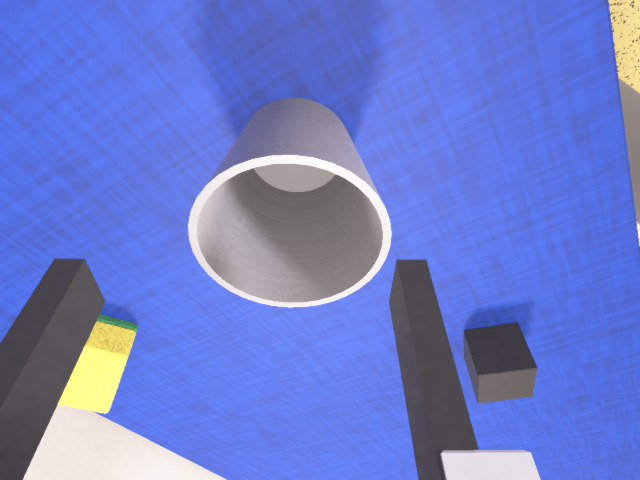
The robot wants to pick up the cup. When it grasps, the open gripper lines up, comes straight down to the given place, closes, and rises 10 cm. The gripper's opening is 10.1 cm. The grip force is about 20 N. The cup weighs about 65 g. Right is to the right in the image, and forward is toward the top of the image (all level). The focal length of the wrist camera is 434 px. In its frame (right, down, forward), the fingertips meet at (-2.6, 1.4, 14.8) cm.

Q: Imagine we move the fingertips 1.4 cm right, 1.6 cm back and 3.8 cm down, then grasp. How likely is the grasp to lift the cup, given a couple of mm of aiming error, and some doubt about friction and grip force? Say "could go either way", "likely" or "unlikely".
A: could go either way

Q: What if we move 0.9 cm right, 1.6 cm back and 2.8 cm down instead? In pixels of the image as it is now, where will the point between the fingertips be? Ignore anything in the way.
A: (279, 256)

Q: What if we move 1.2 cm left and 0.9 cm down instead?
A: (214, 261)

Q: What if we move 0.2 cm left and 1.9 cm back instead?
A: (245, 315)

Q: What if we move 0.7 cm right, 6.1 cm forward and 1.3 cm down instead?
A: (250, 92)
